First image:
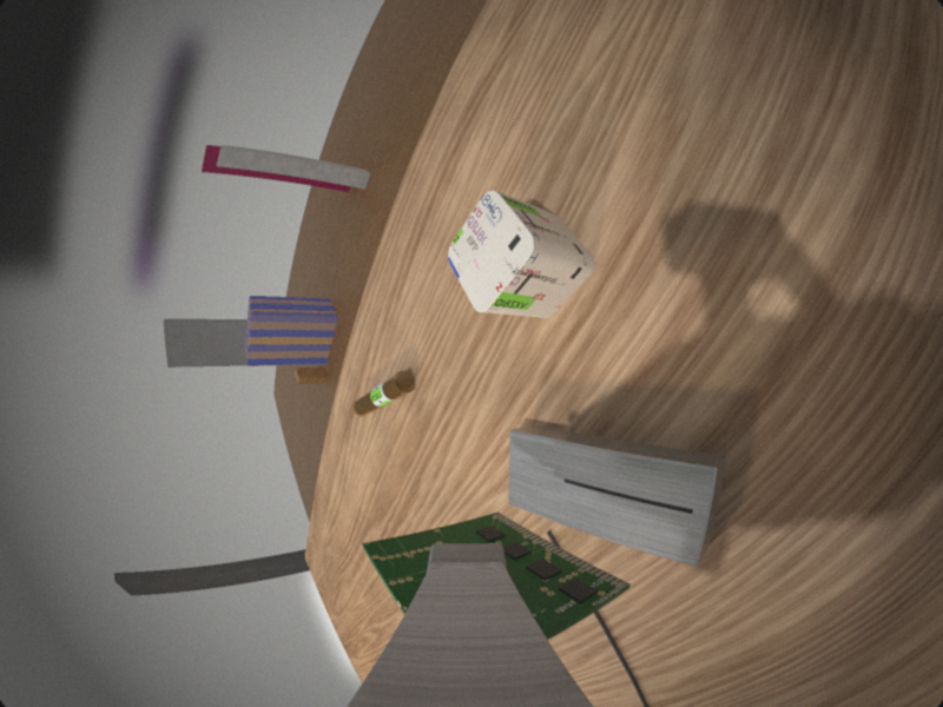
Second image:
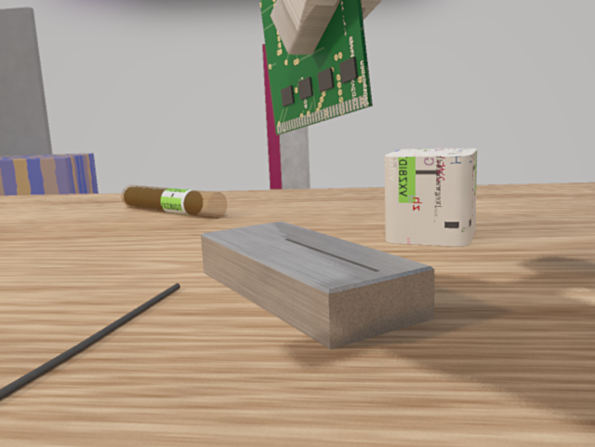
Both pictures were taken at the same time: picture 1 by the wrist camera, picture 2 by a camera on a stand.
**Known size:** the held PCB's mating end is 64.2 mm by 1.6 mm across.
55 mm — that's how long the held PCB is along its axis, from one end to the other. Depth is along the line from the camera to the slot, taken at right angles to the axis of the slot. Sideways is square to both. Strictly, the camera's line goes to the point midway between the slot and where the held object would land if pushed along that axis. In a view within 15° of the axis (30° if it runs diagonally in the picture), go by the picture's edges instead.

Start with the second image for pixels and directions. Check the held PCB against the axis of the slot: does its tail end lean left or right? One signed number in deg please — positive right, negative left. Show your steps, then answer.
Leading end at (318, 122)
20 mm back along its center line: (311, 67)
If it were straight, that would be at (316, 66)
The difference has a component of 4.6 px left
At about 2.74 px/mm, that's 4.6 / 2.74 = 1.7 mm
Its tail end leans asin(1.7 / 20) = 5° that way, so its leading end points right
Answer: -5
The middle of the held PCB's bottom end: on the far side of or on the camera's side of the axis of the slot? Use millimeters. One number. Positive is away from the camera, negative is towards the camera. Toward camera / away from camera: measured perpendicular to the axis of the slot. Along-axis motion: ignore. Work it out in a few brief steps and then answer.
The second image: leading end at (318, 122), slot at (326, 253)
The first image: leading end at (553, 545), slot at (623, 496)
Let g be the gap along the axis, d the offset away from the second image's camera, and s the offset to the right in the second image
s ≈ -1.3 mm
In the second image it looks 48.3 mm out along the axis: 0.97 g + 0.25 d = 48.3
In the first image it looks 1.3 mm across the axis (down is positive): -0.98 d - 0.21 s = 1.3
Solving: g = 50.1 mm, d = -1.0 mm
Answer: -1.0
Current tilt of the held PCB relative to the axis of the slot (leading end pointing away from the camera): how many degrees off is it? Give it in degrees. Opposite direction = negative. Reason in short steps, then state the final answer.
If it were straight, the held PCB would be seen about 89° from end-on
It's seen about 96° from end-on
Its tail end leans 96 - 89 = 7° away from the camera, so its leading end points towards the camera
Answer: -7
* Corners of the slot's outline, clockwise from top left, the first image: (565, 478), (691, 509), (690, 513), (565, 482)
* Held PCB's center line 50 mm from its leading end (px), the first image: (412, 594)
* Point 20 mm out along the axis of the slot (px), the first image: (600, 511)
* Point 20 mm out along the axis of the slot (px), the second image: (324, 202)
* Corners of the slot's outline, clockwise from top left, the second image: (284, 239), (288, 238), (379, 270), (374, 271)
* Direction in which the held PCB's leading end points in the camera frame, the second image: [0.12, 0.99, 0.07]
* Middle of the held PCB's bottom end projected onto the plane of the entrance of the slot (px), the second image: (323, 254)
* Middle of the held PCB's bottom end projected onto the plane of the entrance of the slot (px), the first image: (623, 499)
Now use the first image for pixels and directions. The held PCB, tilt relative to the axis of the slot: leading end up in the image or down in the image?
Down
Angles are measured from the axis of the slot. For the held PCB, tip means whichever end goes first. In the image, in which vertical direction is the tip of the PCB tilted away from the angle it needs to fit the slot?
Down
